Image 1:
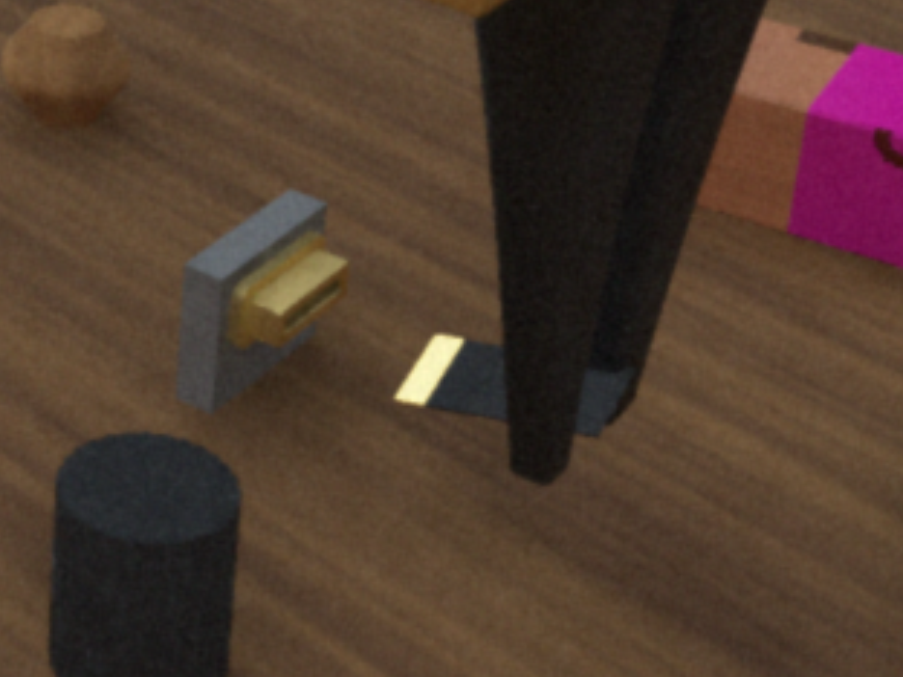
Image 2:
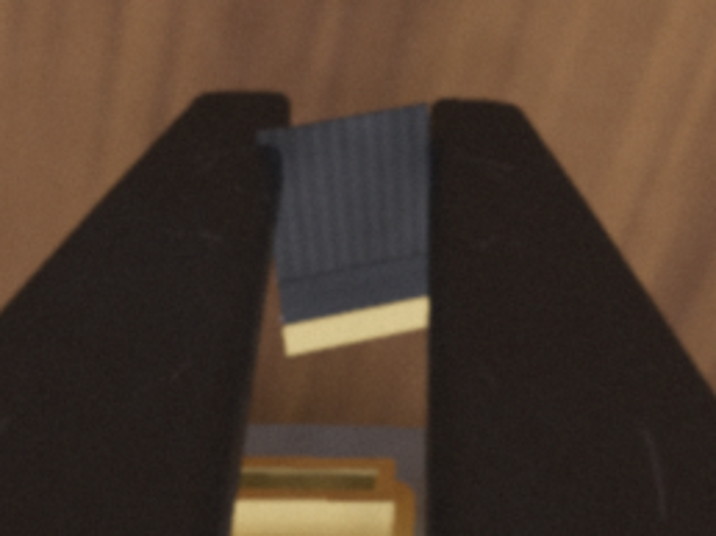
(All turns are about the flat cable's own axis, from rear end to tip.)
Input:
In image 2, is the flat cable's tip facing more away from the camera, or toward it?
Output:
away
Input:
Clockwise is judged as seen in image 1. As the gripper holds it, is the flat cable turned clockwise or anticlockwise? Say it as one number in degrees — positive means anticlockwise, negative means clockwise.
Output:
14.4
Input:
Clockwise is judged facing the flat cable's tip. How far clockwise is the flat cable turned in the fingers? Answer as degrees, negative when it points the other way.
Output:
14.4
